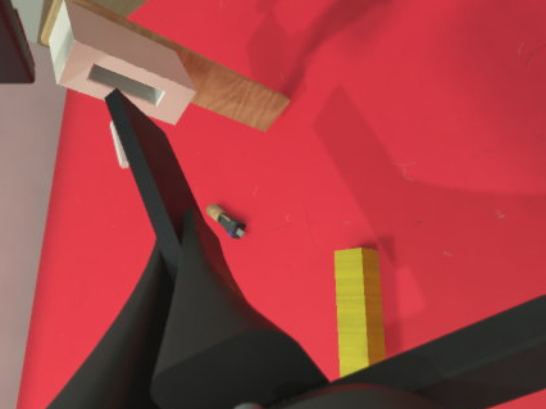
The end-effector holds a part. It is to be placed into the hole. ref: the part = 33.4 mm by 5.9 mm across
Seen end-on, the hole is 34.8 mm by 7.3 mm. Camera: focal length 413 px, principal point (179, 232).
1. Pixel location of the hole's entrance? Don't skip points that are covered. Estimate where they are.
(127, 86)

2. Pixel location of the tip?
(136, 116)

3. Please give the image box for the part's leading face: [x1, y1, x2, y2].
[103, 87, 165, 140]

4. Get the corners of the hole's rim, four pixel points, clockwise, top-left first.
(94, 64), (163, 92), (156, 104), (87, 79)

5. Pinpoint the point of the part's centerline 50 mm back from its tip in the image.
(180, 219)

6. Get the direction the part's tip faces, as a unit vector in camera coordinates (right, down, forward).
[-0.33, -0.82, 0.47]

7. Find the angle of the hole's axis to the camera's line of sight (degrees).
33°

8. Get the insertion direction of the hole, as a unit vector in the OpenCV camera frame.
[-0.28, -0.76, 0.59]

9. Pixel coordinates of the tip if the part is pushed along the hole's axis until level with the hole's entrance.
(120, 72)

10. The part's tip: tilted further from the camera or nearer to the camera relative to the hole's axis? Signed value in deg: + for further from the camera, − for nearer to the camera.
-8

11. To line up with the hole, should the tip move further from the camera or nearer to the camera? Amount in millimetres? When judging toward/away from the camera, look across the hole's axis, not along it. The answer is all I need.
further, 7 mm

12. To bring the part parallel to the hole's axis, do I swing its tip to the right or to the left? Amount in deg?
right, 2°

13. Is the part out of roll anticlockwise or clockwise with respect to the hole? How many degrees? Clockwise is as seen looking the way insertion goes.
clockwise, 24°

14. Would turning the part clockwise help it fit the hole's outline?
No.

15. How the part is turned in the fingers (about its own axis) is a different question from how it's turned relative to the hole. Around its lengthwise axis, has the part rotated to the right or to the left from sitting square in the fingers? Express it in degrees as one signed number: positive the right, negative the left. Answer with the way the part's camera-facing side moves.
0
